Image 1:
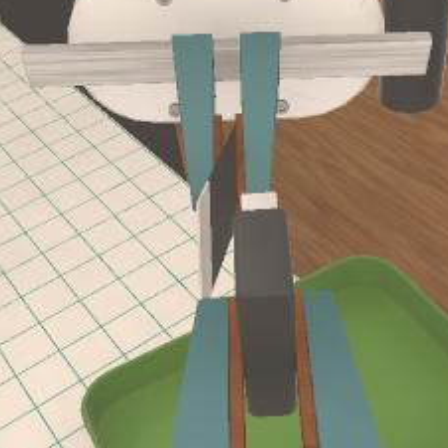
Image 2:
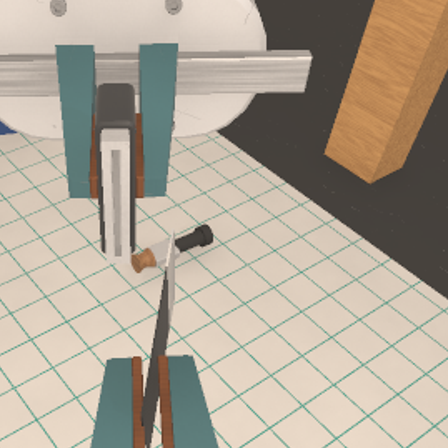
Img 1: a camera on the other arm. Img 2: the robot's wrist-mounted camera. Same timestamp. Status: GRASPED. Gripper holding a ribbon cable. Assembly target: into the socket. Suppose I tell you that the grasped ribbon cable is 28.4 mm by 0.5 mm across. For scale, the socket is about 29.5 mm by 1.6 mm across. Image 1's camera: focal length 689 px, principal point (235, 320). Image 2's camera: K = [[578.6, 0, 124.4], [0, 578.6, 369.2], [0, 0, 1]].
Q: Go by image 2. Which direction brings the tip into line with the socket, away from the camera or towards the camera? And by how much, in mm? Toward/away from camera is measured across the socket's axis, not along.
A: towards, 10 mm
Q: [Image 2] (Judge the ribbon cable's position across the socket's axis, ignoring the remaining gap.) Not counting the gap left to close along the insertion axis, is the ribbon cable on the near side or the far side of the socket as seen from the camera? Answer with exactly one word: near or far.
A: far
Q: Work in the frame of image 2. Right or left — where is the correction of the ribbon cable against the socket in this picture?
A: Left
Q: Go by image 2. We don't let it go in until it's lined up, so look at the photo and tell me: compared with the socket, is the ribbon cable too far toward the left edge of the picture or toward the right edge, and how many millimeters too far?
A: Toward the right edge, 13 mm
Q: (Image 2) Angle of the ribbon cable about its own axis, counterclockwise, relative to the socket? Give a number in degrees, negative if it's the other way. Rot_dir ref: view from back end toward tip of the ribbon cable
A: +2.8
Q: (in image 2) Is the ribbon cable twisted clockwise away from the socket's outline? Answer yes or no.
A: No
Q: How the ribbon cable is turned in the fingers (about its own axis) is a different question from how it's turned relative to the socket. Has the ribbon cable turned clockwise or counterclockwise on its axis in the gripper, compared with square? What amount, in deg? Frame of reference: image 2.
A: counterclockwise, 1.5°
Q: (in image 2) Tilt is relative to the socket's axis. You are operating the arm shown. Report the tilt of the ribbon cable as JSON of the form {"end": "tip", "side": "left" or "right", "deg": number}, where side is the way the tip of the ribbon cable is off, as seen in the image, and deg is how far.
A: {"end": "tip", "side": "right", "deg": 11.2}
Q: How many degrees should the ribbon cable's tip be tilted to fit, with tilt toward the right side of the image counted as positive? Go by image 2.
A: -11.2°
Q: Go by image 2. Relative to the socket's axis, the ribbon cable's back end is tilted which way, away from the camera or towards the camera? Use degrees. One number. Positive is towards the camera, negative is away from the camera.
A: -14.9
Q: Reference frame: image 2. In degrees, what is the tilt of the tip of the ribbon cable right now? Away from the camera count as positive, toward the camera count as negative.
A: -14.9°
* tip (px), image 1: (200, 263)
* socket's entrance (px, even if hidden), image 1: (262, 260)
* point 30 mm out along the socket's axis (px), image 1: (256, 160)
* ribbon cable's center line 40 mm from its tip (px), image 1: (234, 181)
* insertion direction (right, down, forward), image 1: [0.02, 0.79, -0.62]
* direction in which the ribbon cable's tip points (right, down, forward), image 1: [-0.18, 0.60, -0.78]
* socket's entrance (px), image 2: (116, 208)
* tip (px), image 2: (173, 265)
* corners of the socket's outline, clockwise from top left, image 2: (111, 151), (119, 151), (121, 257), (115, 257)
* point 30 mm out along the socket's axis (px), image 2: (116, 297)
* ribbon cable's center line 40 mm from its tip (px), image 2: (147, 422)
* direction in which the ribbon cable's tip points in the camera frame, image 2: [0.17, -0.90, 0.39]
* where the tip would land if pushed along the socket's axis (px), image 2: (171, 240)
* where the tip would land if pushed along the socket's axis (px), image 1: (199, 297)
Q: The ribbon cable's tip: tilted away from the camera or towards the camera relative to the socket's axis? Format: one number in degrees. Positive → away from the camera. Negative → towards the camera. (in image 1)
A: -14.8
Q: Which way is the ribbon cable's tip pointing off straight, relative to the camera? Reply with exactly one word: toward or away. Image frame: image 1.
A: toward
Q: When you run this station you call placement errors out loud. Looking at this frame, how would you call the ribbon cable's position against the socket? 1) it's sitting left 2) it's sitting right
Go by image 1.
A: 1
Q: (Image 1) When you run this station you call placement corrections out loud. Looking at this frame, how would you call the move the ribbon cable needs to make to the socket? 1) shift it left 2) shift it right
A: 2
